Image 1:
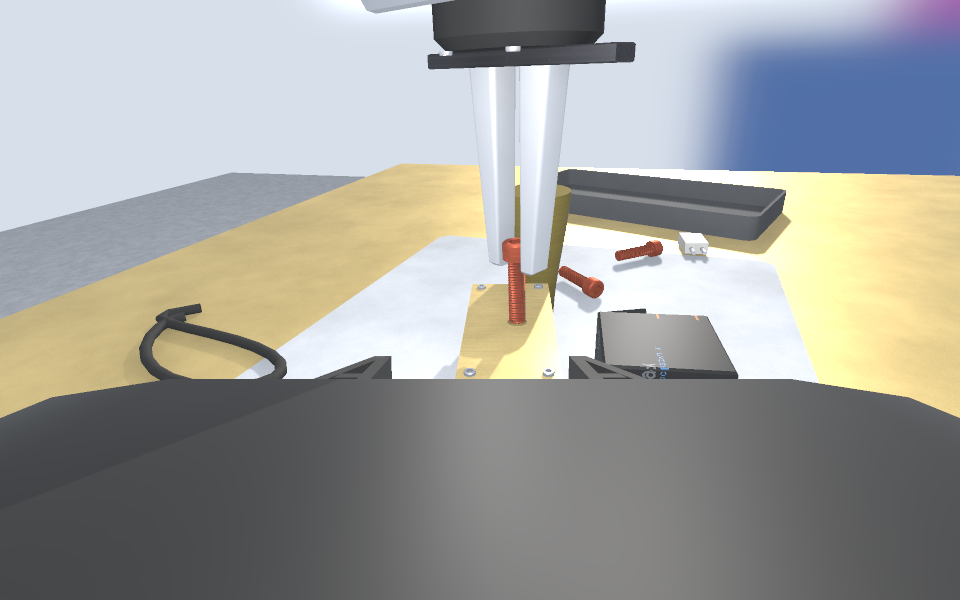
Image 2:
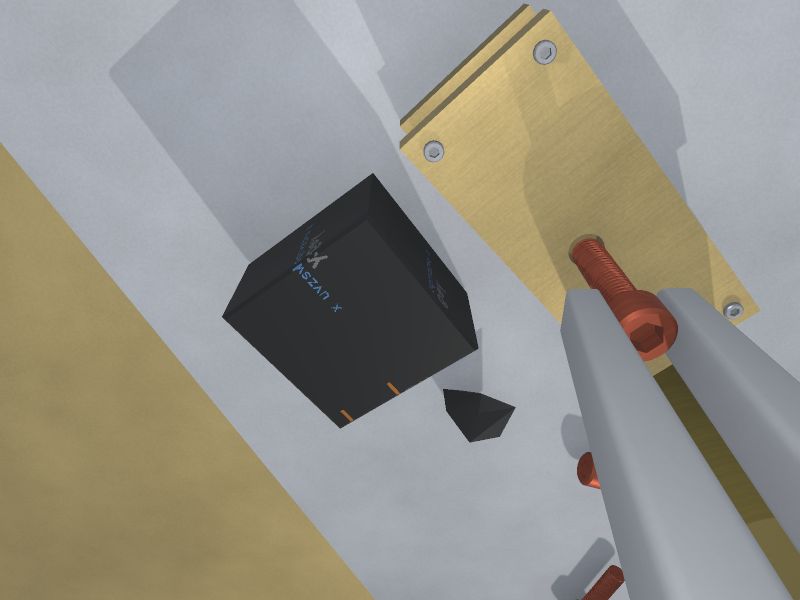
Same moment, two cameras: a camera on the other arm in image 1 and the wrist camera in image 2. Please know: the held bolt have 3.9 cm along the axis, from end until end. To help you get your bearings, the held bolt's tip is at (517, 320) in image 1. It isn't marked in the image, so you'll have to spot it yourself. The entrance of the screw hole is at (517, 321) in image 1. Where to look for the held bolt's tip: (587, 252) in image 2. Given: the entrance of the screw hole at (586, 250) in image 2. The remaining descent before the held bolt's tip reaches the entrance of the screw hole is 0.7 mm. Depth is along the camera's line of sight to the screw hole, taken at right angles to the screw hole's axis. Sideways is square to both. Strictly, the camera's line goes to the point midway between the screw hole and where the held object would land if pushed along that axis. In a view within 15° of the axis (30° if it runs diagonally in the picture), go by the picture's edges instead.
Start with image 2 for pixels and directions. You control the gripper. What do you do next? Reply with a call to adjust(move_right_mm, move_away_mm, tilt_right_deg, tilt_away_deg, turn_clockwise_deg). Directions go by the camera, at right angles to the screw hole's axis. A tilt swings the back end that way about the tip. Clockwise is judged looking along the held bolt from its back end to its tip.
adjust(0.1, -0.2, -1, 0, 0)
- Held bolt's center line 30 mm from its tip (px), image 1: (516, 260)
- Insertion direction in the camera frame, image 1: [0.03, 0.91, 0.40]
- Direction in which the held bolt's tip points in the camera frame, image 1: [0.04, 0.91, 0.41]
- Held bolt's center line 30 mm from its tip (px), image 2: (629, 314)
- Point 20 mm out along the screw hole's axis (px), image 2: (612, 289)
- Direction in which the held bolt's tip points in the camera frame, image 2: [0.00, -0.49, 0.87]
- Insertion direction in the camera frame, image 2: [0.00, -0.50, 0.86]
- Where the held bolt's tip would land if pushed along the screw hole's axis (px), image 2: (586, 251)
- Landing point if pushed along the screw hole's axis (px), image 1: (517, 321)

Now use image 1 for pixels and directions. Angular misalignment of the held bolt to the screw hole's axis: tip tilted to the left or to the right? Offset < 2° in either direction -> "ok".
ok
